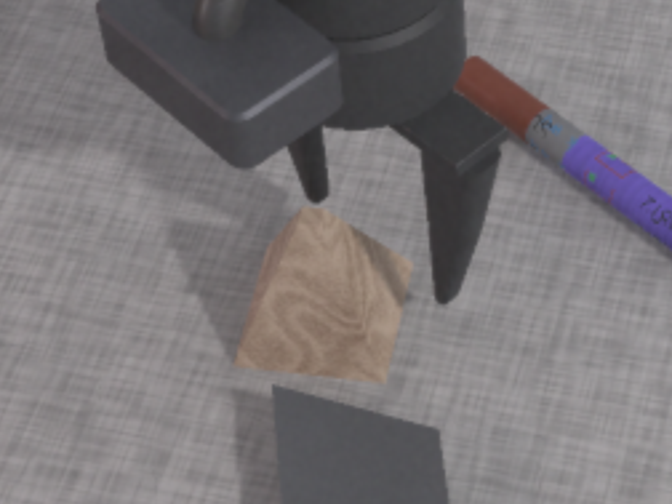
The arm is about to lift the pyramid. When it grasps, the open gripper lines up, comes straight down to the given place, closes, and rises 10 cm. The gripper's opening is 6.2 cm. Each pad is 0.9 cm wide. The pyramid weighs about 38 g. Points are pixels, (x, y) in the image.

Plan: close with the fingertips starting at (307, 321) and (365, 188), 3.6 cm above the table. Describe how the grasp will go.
It's held firmly, and lifts cleanly.
